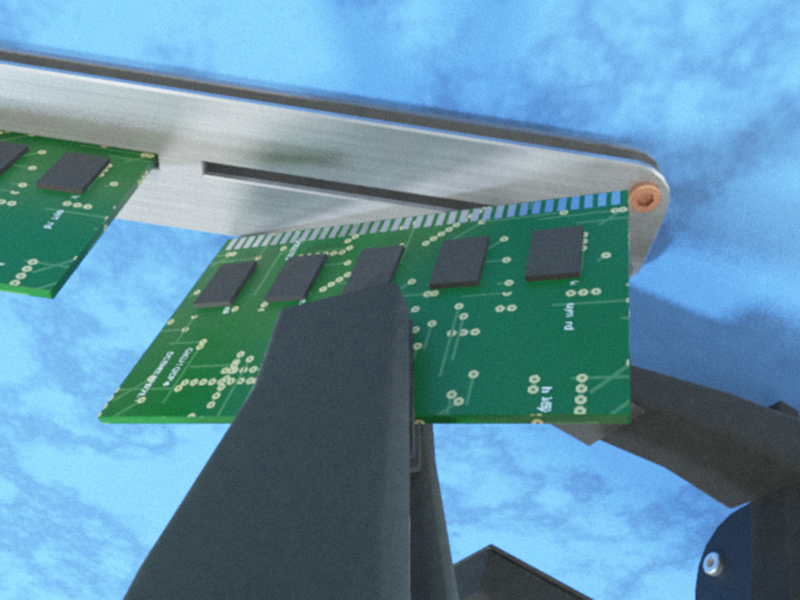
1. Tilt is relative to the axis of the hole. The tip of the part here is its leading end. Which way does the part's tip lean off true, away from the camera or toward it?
Toward
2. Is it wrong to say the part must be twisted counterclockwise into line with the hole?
Yes
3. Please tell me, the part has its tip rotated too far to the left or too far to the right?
Too far to the right.
